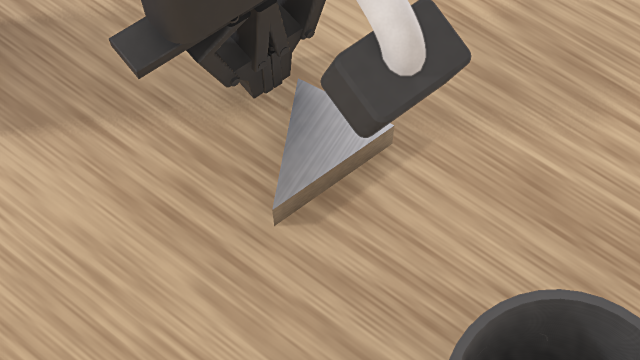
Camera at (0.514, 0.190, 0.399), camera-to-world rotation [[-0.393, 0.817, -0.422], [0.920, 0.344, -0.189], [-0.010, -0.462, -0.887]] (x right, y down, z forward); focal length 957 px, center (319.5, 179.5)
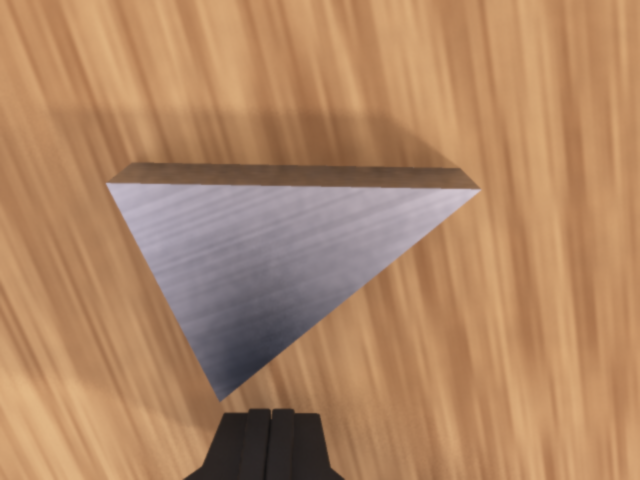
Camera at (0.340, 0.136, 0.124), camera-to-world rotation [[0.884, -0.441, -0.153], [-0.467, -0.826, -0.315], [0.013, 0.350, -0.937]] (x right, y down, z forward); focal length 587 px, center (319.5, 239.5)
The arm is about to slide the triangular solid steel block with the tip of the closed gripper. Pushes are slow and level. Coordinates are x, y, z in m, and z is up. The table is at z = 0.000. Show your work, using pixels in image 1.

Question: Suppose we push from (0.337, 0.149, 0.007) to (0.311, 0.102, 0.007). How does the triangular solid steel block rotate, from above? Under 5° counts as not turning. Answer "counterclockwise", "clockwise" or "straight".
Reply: Center of mass: (322, 145)
Path: (397, 230) to (324, 149)
The line of the push goes through the center of mass.
That leaves almost no lever to turn it.
Answer: straight
